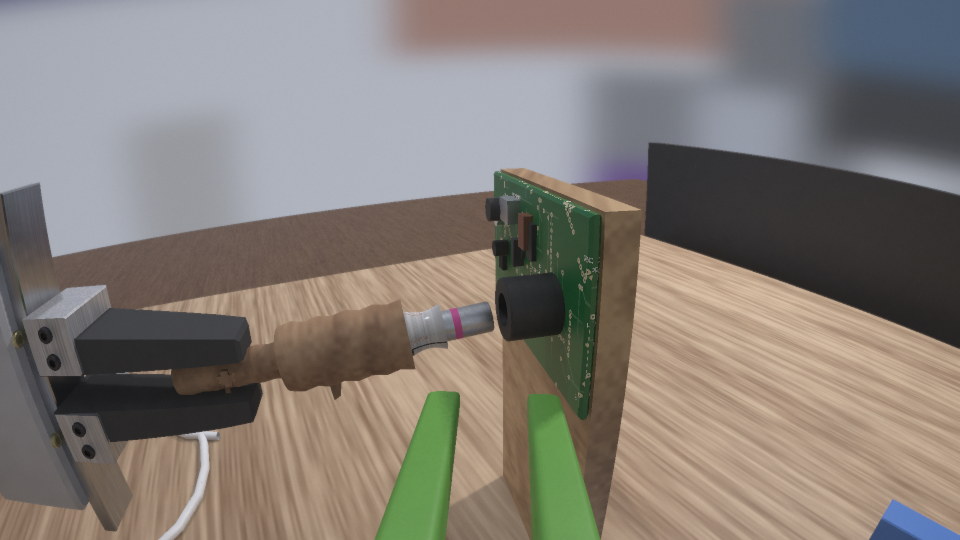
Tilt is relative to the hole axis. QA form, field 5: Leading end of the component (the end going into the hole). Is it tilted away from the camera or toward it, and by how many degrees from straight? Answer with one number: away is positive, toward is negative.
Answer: -2°

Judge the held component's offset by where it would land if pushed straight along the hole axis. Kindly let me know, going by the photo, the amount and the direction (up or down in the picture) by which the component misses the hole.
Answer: Down, 1.4 mm

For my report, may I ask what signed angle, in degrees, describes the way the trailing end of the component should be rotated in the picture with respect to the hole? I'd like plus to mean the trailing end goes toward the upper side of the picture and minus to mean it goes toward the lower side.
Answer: +6°

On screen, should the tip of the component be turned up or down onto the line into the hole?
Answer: down

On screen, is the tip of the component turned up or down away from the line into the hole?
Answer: up

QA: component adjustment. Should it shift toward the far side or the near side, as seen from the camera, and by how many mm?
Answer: Near side, 5.8 mm

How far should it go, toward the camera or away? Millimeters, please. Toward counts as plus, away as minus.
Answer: +5.8 mm
